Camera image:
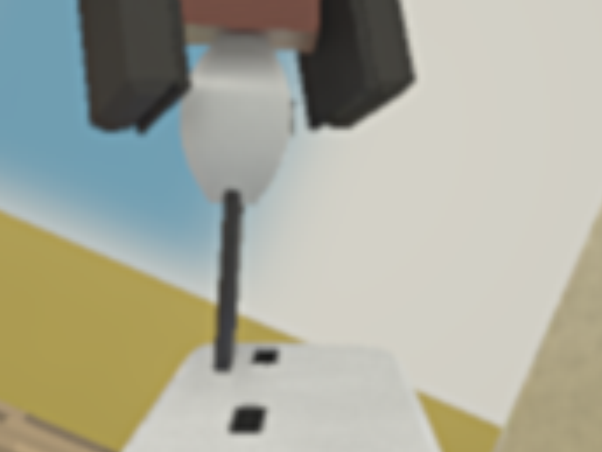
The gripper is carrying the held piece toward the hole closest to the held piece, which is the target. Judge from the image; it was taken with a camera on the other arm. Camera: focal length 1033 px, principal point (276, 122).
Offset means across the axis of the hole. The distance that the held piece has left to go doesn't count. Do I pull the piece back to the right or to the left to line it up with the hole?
right
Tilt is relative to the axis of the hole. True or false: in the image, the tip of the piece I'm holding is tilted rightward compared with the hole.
False
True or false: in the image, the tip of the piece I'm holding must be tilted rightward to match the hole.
True
